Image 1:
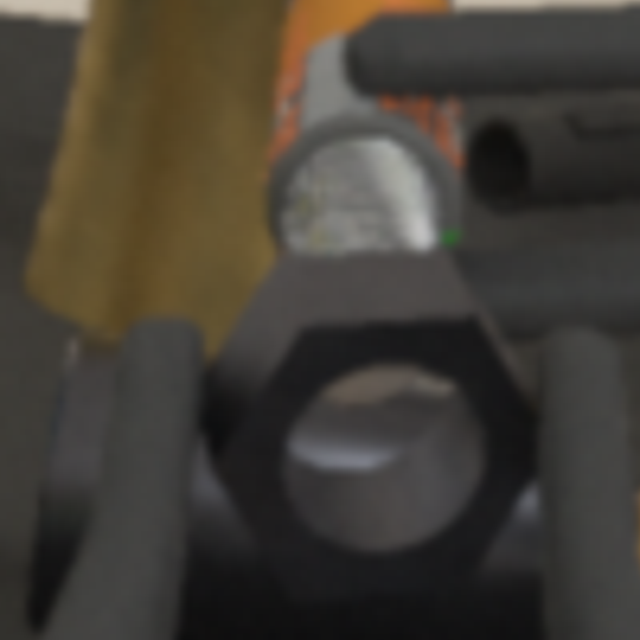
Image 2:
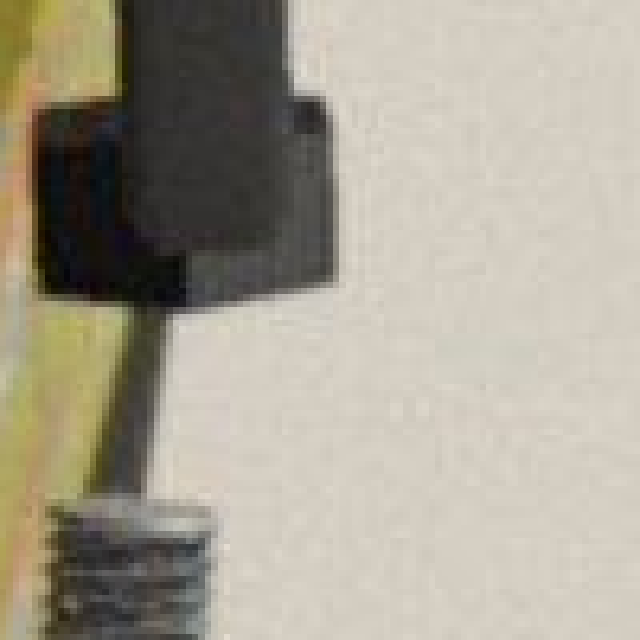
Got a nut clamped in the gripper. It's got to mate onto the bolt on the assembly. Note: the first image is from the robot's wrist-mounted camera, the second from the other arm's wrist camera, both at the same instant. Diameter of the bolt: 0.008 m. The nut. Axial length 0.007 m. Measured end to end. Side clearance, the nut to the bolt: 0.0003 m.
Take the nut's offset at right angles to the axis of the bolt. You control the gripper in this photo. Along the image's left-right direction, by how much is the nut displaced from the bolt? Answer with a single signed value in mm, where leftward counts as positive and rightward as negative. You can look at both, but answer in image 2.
-1.8 mm
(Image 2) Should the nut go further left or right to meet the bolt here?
left
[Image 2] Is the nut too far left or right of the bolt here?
right
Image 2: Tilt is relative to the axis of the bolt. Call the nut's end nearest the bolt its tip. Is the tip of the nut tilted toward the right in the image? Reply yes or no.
yes
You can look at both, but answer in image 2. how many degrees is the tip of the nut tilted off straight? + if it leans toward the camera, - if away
-11°
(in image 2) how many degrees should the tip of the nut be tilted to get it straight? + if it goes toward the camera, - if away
+11°
